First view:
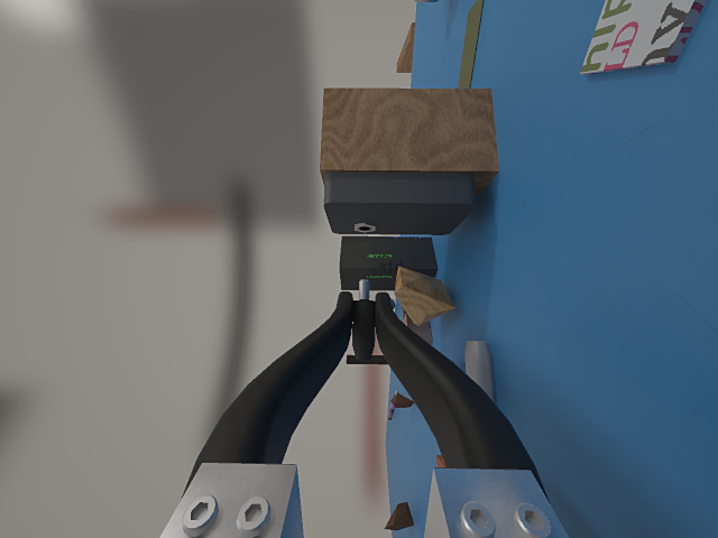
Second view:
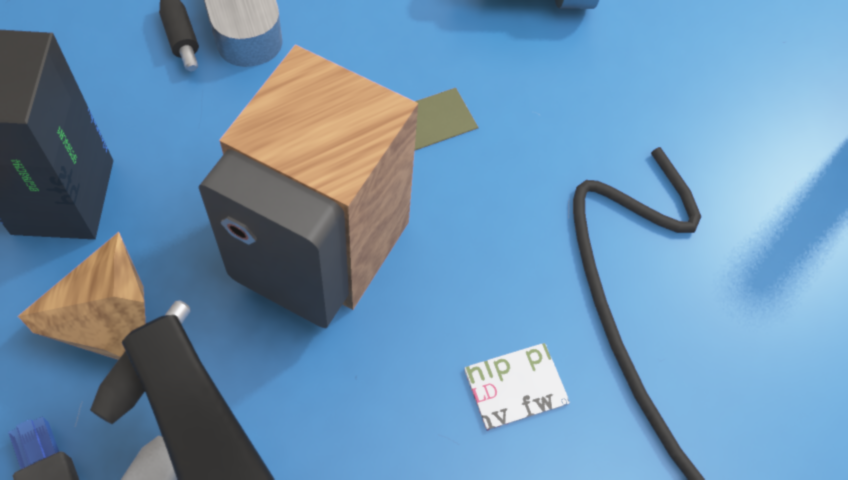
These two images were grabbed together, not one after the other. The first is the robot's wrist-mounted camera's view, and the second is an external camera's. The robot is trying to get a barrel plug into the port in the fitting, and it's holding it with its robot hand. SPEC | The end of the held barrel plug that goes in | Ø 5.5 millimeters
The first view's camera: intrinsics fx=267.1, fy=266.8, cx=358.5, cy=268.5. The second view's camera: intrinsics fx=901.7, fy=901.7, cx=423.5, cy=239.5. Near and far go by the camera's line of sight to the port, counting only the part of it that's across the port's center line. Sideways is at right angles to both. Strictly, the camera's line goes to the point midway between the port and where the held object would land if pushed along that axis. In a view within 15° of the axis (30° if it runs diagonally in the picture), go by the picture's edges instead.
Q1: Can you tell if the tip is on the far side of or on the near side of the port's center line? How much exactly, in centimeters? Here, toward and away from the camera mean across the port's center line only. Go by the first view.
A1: 0.00 cm
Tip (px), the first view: (364, 280)
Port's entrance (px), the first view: (364, 228)
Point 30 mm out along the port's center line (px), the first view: (364, 282)
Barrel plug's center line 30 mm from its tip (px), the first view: (363, 338)
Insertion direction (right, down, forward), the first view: [0.02, -0.98, 0.20]
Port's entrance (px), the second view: (237, 231)
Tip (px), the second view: (184, 304)
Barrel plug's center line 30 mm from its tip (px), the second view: (122, 387)
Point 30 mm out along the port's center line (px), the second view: (181, 308)
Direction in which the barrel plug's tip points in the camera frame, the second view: [0.48, -0.77, 0.42]
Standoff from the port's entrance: 2.87 cm
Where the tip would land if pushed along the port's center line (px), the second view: (237, 231)
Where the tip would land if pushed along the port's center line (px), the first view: (364, 228)
